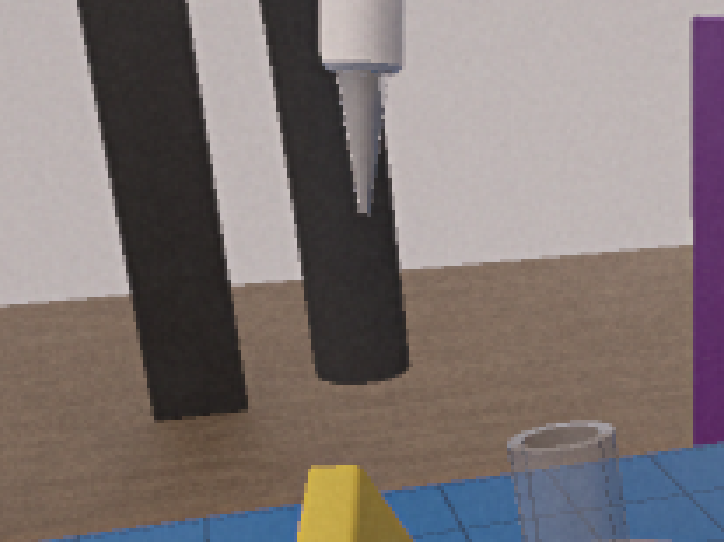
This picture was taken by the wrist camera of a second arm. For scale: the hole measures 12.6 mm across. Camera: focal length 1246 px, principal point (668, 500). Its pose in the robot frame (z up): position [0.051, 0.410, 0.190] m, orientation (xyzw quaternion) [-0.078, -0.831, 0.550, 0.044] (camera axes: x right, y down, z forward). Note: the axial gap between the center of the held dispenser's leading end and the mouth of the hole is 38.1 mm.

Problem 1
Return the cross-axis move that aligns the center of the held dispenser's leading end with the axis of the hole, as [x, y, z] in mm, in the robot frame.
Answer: [-23.7, -0.4, 2.0]
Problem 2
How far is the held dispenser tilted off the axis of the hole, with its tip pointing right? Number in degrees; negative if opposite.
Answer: -10
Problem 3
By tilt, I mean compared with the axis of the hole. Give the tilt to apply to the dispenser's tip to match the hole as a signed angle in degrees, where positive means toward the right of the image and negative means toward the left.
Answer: +10°
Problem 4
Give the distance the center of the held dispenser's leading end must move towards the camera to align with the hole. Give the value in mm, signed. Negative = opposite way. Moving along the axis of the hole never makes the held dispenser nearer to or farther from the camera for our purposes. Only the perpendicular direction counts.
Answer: -0.1
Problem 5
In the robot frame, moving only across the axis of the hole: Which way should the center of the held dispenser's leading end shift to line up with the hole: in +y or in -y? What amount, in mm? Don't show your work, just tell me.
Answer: -y, 0.4 mm
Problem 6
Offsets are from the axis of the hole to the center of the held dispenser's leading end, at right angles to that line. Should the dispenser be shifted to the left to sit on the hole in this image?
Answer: No
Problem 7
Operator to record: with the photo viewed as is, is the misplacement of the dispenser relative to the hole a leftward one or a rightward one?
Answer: Leftward
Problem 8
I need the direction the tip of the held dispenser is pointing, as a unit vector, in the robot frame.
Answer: [0.09, 0.14, -0.99]
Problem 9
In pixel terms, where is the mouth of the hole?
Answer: (560, 436)
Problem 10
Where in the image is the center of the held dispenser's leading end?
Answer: (364, 213)
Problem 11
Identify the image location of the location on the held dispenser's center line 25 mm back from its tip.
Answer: (362, 34)
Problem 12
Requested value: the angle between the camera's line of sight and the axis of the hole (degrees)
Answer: 76°
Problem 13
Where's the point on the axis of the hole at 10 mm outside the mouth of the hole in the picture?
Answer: (551, 375)
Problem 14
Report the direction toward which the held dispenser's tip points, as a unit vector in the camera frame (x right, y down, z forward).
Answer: [-0.05, 0.97, 0.25]
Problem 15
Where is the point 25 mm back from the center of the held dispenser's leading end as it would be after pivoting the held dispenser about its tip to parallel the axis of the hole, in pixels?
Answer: (330, 34)
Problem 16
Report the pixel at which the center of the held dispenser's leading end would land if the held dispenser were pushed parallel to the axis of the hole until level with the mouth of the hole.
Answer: (411, 460)
